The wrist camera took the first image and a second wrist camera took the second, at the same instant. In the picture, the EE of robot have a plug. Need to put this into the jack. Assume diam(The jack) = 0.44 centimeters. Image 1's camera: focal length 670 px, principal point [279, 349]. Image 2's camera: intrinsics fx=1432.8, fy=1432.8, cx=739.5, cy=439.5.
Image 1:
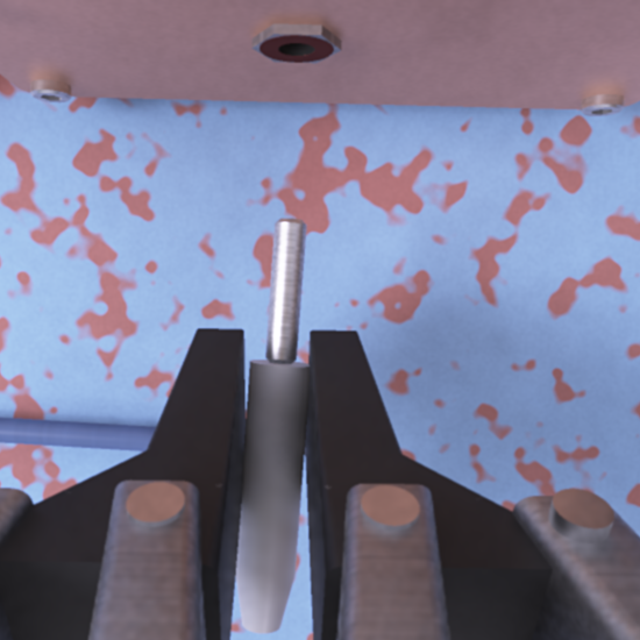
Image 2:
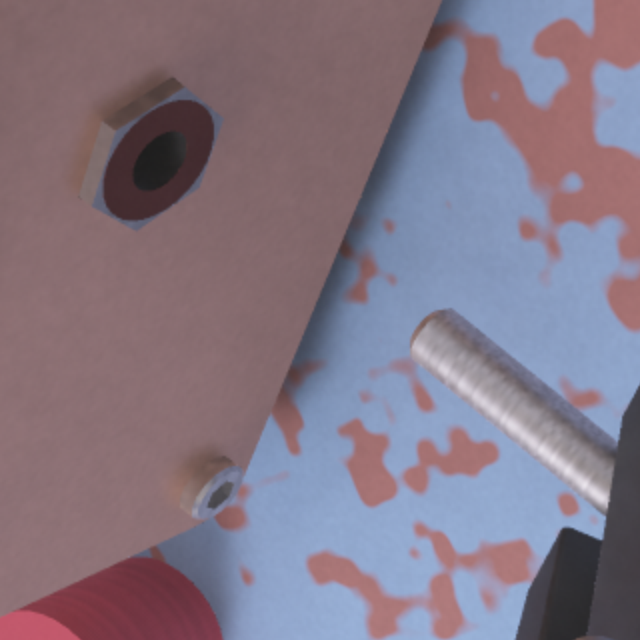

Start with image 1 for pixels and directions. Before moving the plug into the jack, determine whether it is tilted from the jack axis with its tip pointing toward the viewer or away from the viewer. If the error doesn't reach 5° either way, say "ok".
ok
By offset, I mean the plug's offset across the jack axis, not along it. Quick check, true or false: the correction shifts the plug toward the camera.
True
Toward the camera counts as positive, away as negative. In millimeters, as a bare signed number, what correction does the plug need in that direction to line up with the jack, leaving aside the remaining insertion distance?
3.0
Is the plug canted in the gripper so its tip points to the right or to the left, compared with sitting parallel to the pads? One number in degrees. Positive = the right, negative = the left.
3
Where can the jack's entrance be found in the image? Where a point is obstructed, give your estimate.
[296, 49]
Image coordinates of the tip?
[291, 219]
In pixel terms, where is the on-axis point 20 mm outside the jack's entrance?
[292, 221]
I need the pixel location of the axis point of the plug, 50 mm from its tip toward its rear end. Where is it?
[262, 606]
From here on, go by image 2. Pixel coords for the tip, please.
[426, 328]
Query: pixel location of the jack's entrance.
[160, 161]
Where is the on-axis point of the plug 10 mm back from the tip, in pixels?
[548, 427]
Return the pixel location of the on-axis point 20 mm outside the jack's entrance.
[404, 343]
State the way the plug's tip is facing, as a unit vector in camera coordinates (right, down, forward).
[-0.78, -0.62, 0.14]
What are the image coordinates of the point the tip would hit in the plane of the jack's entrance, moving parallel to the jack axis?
[194, 156]
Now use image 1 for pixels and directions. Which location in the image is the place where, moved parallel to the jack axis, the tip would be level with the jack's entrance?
[295, 58]
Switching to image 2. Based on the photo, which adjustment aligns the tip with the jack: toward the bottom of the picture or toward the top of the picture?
Down
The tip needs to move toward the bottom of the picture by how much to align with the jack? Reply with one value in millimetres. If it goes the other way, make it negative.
1.5
